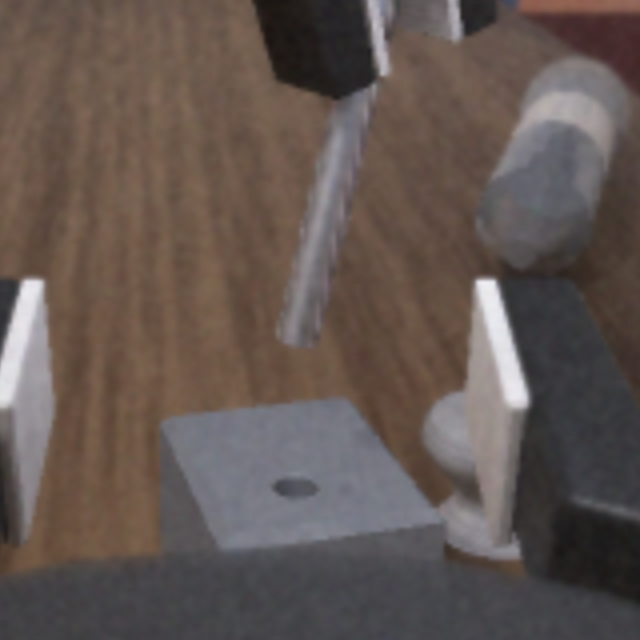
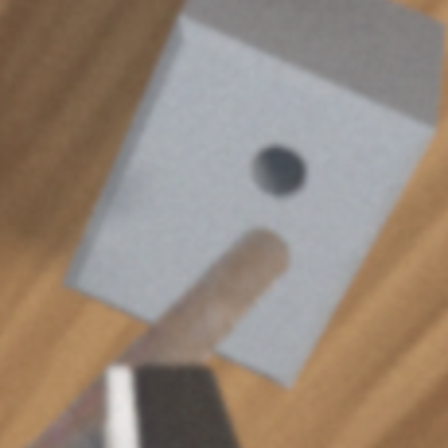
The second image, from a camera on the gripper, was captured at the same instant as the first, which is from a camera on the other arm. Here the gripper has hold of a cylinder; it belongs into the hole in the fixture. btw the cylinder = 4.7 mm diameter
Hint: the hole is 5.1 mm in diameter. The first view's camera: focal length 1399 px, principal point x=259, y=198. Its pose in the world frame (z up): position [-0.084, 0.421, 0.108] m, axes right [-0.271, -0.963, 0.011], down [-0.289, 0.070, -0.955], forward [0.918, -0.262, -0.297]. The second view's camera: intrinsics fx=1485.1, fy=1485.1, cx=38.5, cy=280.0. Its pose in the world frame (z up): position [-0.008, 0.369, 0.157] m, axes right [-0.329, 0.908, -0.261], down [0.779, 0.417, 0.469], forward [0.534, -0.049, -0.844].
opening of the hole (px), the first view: x=295, y=485
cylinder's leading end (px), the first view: x=296, y=341
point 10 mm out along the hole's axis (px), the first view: x=297, y=404
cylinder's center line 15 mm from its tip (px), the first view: x=328, y=207
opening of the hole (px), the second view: x=277, y=173
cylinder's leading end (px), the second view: x=263, y=253
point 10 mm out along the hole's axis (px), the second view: x=262, y=220
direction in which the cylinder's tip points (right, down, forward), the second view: [0.51, -0.42, 0.75]
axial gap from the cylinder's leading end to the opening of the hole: 18.1 mm
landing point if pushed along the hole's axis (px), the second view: x=289, y=164
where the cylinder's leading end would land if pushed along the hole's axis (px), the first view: x=293, y=491

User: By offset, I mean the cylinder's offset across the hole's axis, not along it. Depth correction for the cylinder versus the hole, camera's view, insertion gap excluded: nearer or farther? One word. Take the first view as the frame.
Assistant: farther

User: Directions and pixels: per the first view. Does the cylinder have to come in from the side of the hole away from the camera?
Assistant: No

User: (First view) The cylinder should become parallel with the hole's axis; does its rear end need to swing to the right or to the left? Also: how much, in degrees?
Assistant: left, 12 deg

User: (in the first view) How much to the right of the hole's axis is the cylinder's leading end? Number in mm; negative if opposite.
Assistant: -0.2

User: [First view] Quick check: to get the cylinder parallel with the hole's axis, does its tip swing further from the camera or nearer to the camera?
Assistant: further
